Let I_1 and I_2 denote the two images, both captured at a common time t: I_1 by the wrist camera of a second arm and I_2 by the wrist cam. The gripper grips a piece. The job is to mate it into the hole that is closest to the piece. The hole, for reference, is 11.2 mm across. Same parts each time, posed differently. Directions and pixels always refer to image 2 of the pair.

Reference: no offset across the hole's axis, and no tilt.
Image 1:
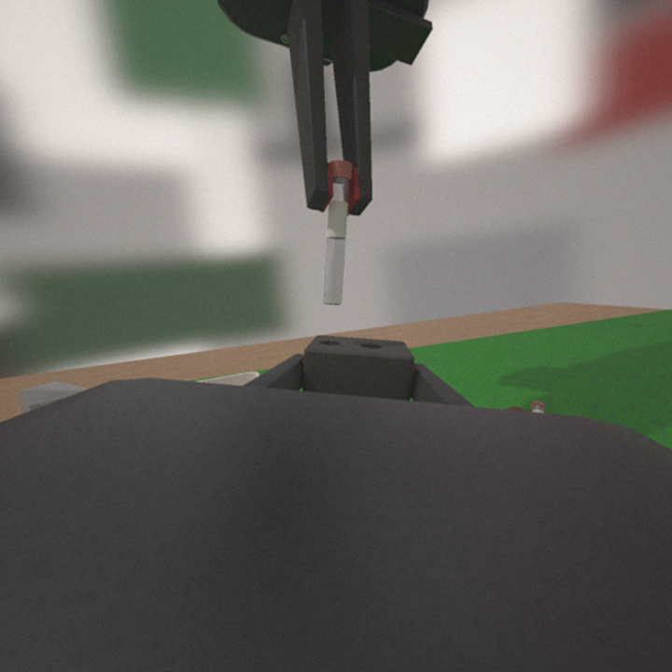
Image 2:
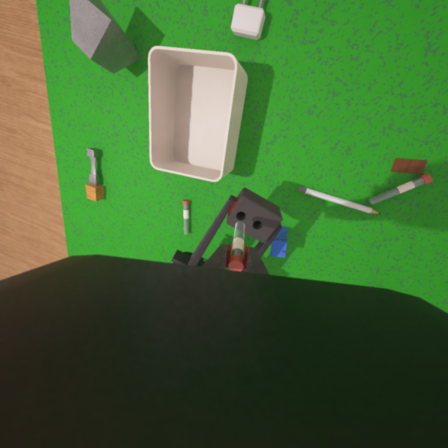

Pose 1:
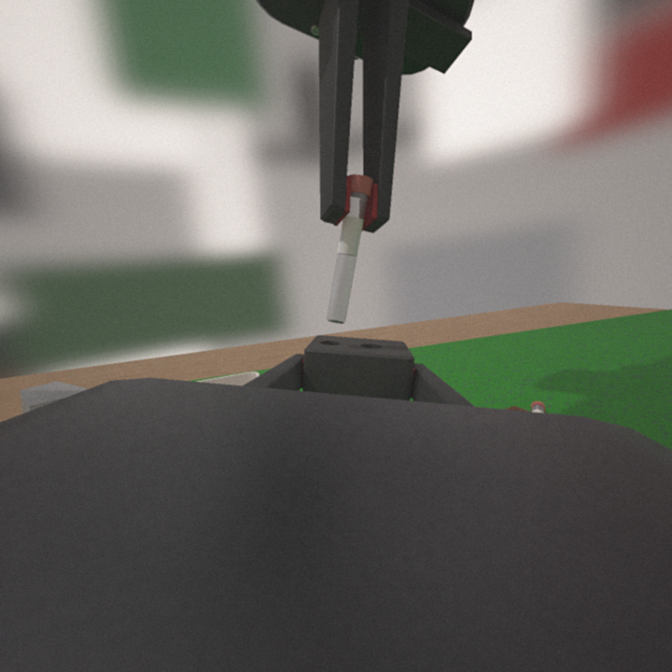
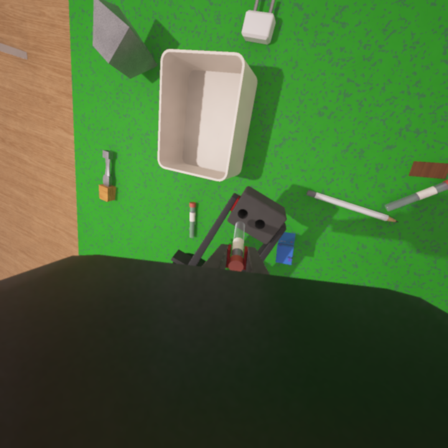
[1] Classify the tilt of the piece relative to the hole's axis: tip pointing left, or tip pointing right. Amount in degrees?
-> 5.8 degrees left
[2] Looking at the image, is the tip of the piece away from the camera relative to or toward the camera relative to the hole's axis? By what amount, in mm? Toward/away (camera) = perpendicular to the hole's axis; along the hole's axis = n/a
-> 7.3 mm away
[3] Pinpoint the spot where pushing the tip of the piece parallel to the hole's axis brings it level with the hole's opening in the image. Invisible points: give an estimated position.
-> [241, 220]
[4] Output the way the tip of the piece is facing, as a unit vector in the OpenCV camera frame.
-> [0.12, -0.47, 0.88]
